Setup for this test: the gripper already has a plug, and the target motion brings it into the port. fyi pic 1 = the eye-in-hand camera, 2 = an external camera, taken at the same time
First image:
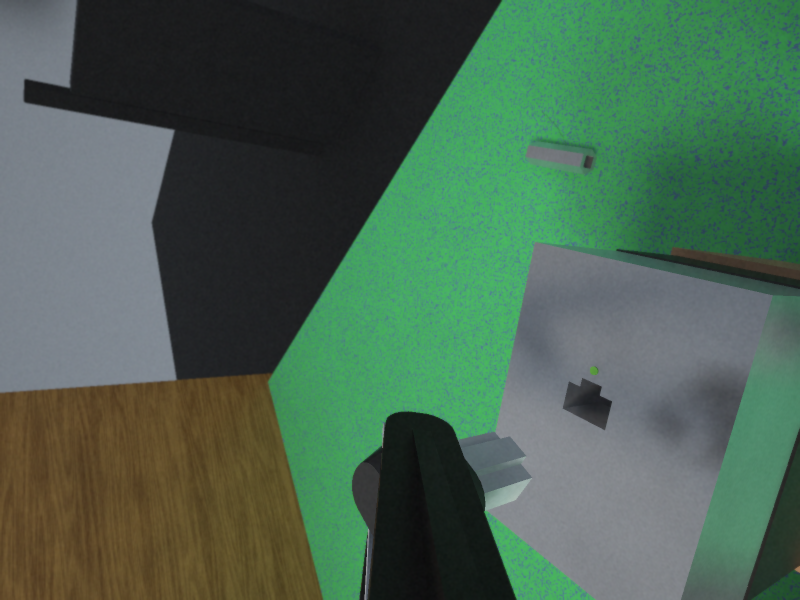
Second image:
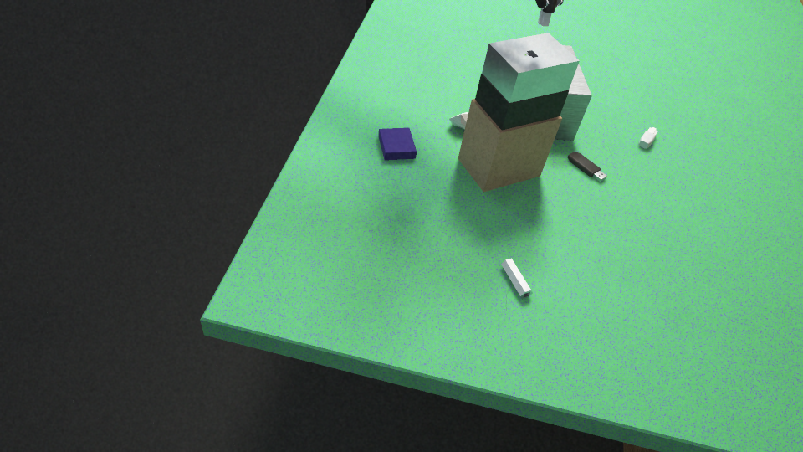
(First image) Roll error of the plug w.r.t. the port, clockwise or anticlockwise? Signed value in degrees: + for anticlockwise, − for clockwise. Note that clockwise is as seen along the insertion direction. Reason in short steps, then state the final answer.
Across its tip, its midline runs from (487,442) to (524,488)
Matched to the port, that would run from (484,451) to (528,479)
So it's rolled about 22° clockwise
Final answer: -22
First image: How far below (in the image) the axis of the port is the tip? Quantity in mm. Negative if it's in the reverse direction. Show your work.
Tip at (505,464), port at (586,405)
Gap along the axis ≈ 29.8 mm
Pushed straight in, it lands at (597,443)
Its miss has a component of 39.8 px toward the bottom of the picture
Scale that way ≈ 4.53 px/mm
Offset = 39.8 / 4.53 = 8.8 mm
Final answer: 8.8
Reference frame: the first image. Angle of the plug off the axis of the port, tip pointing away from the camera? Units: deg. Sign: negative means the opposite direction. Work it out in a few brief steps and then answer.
Tip at (505,464)
30 mm back along its center line: (384,499)
If it were straight, that would be at (377,494)
The difference has a component of 5.8 px nearer to the camera
At about 3.21 px/mm, that's 5.8 / 3.21 = 1.8 mm
Its rear end leans asin(1.8 / 30) = 3° that way, so its tip points further from the camera
Final answer: 3
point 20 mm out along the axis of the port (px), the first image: (528,414)
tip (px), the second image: (543,23)
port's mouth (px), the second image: (532,53)
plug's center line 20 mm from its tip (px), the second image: (548,4)
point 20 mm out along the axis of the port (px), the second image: (537,36)
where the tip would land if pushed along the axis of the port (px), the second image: (535,50)
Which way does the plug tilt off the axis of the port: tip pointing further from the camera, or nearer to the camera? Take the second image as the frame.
nearer
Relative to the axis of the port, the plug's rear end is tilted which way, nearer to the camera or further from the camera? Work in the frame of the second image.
further
